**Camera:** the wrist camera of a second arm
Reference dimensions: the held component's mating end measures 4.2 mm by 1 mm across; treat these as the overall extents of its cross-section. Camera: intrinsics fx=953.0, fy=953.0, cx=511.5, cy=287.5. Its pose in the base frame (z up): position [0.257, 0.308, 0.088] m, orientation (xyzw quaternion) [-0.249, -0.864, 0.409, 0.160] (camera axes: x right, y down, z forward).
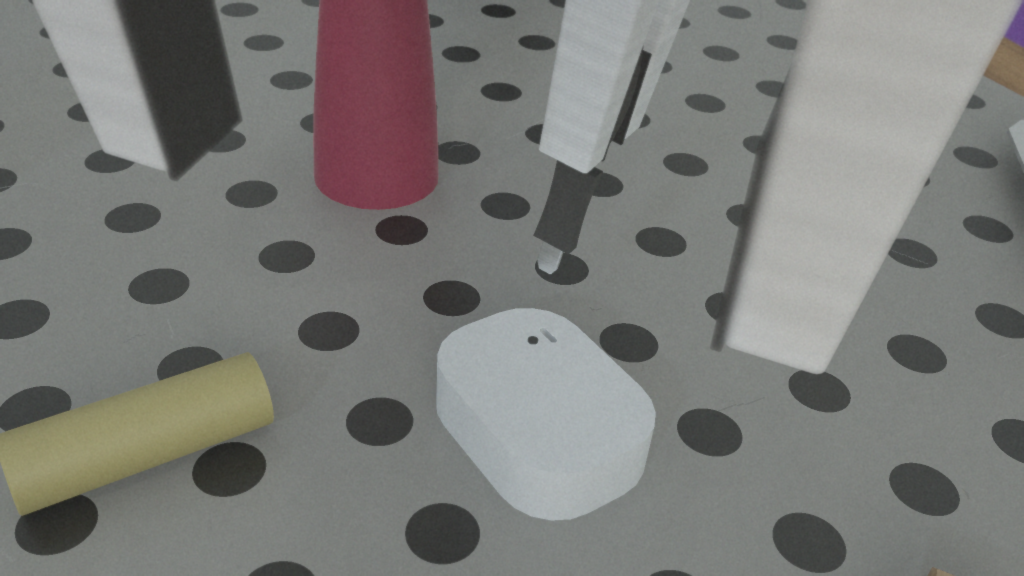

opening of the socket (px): [548, 334]
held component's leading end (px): [545, 270]
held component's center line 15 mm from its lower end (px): [567, 201]
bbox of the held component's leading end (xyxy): [538, 266, 552, 274]
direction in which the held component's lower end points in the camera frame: [-0.24, 0.78, 0.58]
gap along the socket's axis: 12.8 mm
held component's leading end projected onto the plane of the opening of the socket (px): [538, 324]
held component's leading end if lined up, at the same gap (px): [555, 280]

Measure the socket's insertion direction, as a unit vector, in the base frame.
[0.00, 0.00, -1.00]

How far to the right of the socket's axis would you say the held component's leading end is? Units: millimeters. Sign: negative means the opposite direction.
-2.0

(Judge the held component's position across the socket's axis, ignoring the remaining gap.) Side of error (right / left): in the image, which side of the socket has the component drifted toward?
Left

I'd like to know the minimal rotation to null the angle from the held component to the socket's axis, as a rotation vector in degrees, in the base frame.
[5, 9, 0]

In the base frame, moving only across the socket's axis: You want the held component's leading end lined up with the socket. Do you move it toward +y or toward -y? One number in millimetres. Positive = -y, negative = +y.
-3.4

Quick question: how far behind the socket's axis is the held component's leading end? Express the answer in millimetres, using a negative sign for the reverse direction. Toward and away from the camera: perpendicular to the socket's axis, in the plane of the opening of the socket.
+2.7

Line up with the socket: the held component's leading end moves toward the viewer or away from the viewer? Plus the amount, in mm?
toward, 2.7 mm

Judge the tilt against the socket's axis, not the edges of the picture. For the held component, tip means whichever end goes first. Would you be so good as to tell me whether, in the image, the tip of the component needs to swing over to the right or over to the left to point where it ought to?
It needs to swing 9.6° over to the right.

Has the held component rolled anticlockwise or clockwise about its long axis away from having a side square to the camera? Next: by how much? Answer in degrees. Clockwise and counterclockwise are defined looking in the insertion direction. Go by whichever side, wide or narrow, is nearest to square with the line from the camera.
clockwise, 18.1°

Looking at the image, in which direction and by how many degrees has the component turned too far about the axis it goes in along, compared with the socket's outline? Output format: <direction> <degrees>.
counterclockwise 25.4

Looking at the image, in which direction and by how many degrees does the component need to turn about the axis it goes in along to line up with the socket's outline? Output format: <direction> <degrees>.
clockwise 25.4
